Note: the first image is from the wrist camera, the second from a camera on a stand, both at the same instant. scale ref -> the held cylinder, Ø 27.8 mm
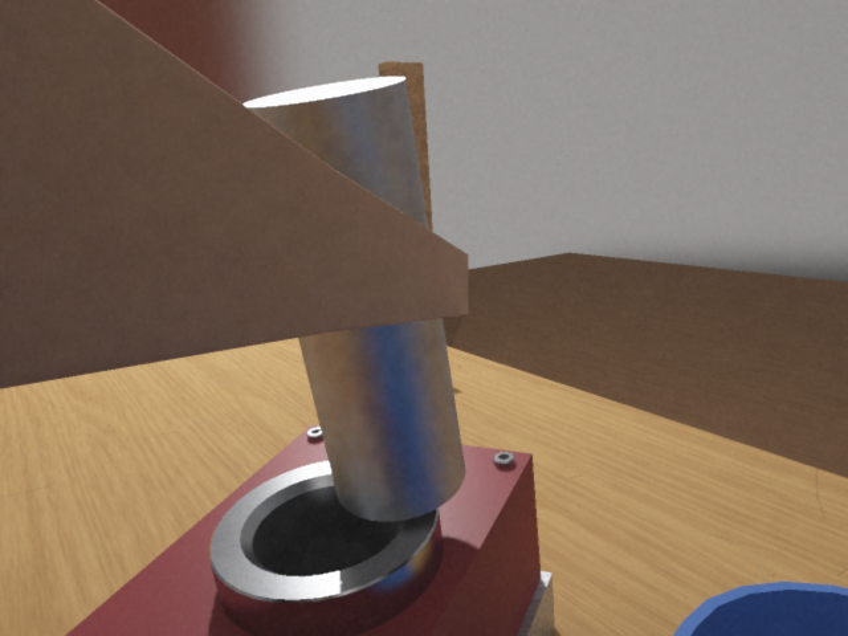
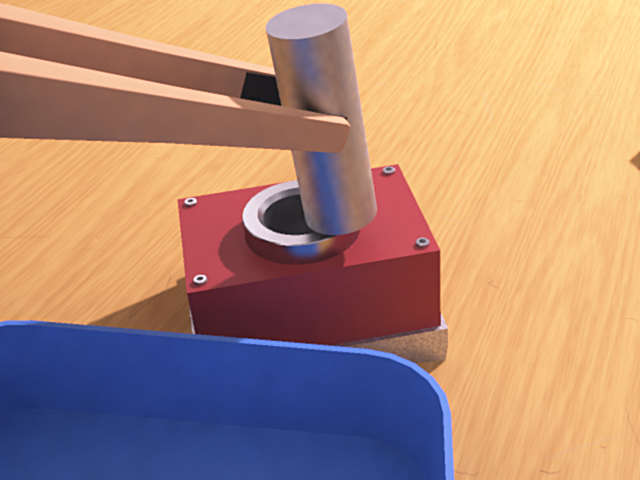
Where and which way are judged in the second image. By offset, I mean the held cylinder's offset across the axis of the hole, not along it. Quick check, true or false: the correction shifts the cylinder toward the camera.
False
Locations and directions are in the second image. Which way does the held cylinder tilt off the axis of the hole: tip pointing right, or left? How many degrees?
5° right
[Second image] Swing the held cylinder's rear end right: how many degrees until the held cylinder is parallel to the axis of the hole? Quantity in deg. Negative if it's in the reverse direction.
+5
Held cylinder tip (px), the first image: (400, 476)
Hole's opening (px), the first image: (325, 518)
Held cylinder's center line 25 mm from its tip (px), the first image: (380, 374)
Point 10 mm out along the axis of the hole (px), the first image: (317, 475)
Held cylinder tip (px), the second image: (341, 213)
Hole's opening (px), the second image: (300, 210)
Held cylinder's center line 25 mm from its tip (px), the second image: (331, 158)
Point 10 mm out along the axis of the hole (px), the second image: (298, 188)
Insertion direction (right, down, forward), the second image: [0.08, 0.81, 0.58]
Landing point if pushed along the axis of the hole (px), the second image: (341, 218)
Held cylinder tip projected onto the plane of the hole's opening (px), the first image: (402, 486)
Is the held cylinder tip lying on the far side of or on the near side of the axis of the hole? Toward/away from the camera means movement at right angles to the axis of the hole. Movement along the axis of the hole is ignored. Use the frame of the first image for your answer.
Far side
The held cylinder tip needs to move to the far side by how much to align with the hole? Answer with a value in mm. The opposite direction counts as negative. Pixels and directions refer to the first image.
-5.9
